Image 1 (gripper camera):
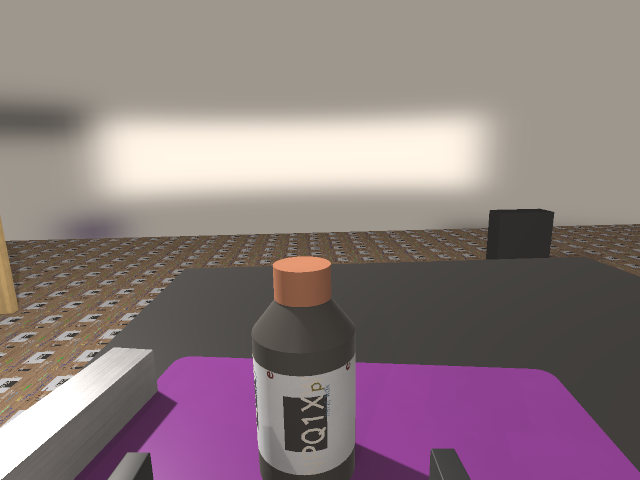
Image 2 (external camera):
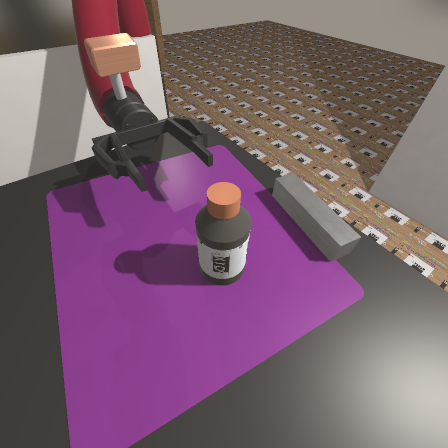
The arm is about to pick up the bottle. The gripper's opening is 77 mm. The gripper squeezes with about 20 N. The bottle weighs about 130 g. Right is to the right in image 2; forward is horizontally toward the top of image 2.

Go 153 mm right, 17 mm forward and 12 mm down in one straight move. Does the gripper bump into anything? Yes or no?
No
